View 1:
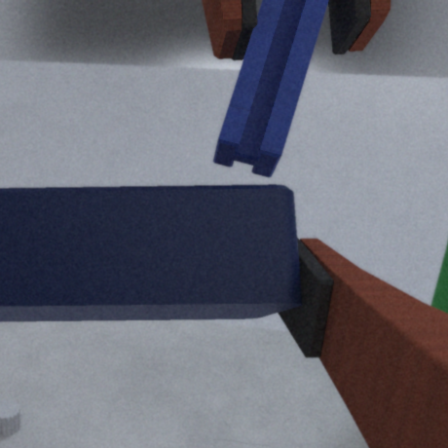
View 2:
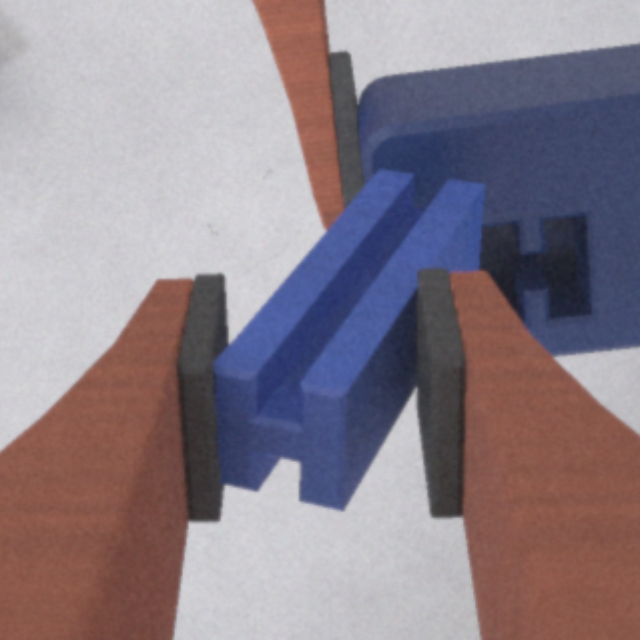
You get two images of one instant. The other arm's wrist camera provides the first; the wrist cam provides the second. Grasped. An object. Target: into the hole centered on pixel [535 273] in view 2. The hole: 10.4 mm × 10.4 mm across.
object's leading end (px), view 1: [244, 160]
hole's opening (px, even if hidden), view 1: [174, 210]
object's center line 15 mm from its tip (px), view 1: [271, 75]
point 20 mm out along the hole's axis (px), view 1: [169, 98]
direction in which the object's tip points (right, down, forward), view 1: [-0.33, 0.93, -0.16]
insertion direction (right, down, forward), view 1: [0.01, 0.98, -0.17]
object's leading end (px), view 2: [430, 224]
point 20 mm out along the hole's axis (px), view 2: [568, 368]
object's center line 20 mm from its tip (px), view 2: [360, 323]
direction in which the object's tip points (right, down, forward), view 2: [0.36, -0.44, 0.82]
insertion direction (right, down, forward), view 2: [0.02, -0.42, 0.91]
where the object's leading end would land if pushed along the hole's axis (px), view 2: [425, 202]
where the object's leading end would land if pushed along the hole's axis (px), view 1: [247, 196]

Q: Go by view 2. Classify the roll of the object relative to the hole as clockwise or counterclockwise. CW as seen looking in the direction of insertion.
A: clockwise

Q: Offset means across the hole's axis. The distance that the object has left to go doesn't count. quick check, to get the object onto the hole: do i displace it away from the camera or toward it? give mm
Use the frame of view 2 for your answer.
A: away from the camera, 10.1 mm

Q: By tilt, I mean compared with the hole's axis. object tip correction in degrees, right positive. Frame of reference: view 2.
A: -20

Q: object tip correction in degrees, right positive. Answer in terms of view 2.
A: -20

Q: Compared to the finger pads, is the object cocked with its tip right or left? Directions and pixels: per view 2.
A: right

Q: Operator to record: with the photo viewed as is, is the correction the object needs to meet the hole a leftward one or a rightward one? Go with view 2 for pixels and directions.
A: Rightward

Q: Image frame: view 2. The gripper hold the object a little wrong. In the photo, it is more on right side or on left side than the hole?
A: Left side

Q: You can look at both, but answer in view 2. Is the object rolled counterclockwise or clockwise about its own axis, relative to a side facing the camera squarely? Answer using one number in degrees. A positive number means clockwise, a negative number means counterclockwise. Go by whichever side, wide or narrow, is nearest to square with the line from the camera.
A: -29
